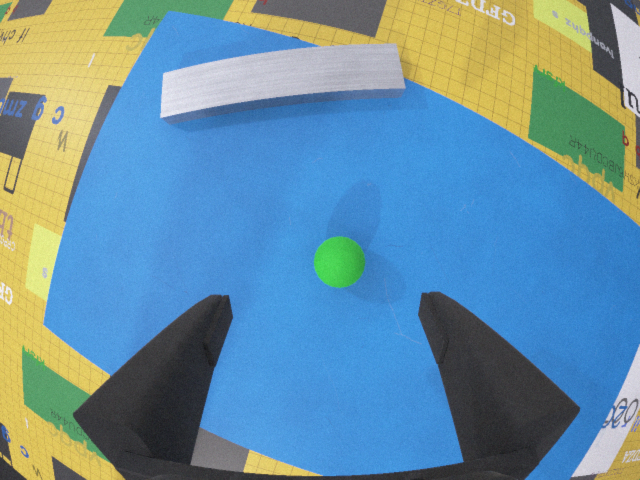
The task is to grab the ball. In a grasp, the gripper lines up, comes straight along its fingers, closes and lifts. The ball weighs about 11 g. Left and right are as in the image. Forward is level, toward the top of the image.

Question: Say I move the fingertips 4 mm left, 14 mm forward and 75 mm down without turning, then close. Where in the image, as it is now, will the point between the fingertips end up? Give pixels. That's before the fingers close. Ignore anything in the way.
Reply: (318, 261)

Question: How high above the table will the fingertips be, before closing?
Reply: 18 mm

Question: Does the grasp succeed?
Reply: Yes

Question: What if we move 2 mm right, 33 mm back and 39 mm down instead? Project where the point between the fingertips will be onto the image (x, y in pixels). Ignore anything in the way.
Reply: (328, 352)

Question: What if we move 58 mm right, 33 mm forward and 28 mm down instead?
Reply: (441, 227)
